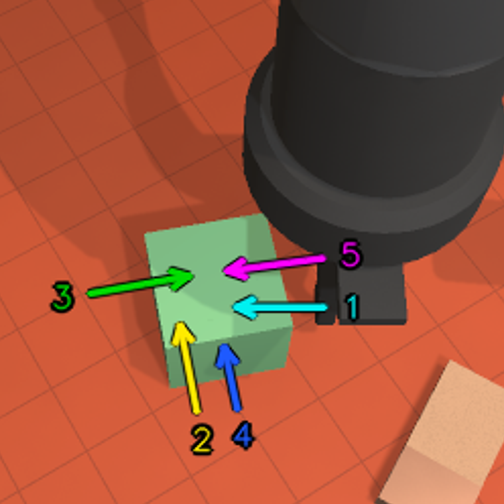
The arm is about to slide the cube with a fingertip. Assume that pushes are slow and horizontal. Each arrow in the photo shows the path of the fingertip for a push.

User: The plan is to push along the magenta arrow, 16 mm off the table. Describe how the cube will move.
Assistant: It slides, and turns counterclockwise by about 15° (seen from above).
